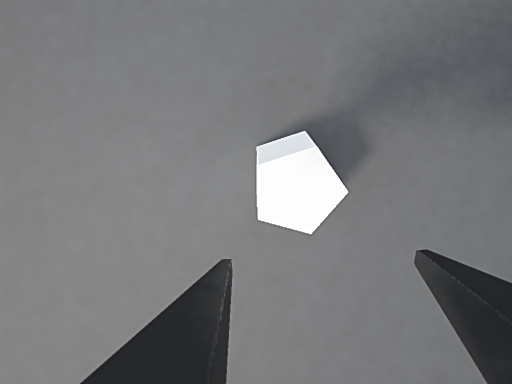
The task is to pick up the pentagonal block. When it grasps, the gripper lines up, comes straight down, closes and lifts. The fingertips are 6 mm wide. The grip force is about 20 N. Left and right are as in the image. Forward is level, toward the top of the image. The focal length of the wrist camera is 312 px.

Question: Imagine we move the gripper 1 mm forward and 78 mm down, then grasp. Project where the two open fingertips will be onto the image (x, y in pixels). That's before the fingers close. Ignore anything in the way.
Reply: (238, 181) and (348, 176)

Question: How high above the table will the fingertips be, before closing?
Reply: 7 mm

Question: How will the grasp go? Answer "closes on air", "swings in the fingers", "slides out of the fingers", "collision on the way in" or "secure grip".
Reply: secure grip

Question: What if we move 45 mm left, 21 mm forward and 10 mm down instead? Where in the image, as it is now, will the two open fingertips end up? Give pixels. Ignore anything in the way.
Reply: (100, 197) and (283, 188)

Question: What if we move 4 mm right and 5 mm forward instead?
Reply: (244, 253) and (430, 244)

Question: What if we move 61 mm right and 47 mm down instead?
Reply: (363, 206) and (494, 199)

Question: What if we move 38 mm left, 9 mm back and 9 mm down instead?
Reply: (133, 270) and (298, 262)
